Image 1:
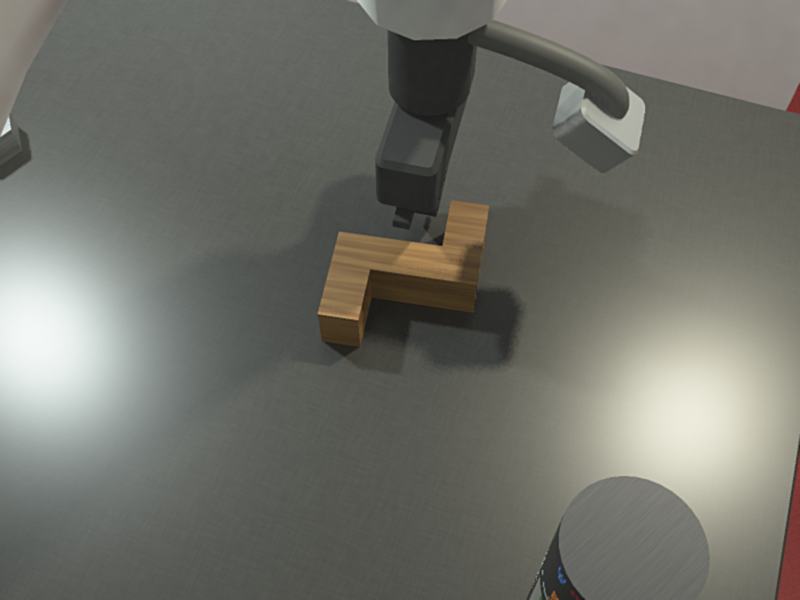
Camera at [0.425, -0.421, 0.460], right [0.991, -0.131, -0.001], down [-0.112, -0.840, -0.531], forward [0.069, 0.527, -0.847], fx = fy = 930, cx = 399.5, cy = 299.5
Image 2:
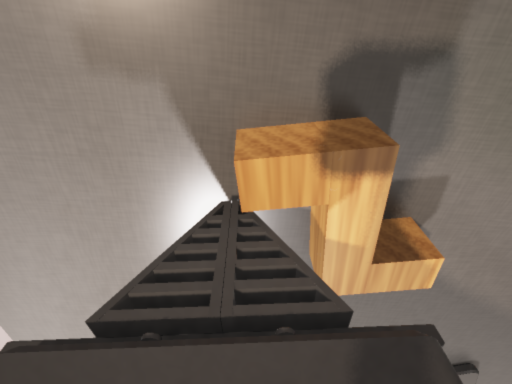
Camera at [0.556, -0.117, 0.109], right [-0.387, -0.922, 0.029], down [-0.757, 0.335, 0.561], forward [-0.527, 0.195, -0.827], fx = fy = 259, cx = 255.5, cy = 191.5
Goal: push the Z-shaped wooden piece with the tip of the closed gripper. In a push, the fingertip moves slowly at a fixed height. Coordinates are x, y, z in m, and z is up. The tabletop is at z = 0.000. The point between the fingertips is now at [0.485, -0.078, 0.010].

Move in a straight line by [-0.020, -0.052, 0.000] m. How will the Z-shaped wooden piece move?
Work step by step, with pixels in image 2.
The push goes from [233, 213] to [346, 208].
In image 2, it goes mostly right.
The center of mass is at [341, 215]. Projected to the push's height, it's at [338, 208].
The push's line passes through the center of mass.
Pushing right, through the center of mass, slides it with almost no turn.
Answer: It slides along with almost no turn.

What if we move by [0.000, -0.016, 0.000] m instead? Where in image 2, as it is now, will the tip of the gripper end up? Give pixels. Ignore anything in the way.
[263, 203]

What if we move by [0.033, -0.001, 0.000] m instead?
[201, 156]

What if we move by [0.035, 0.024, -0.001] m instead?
[148, 173]

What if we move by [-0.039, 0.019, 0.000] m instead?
[232, 272]

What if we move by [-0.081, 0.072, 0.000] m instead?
[190, 327]

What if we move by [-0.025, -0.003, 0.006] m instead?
[257, 254]
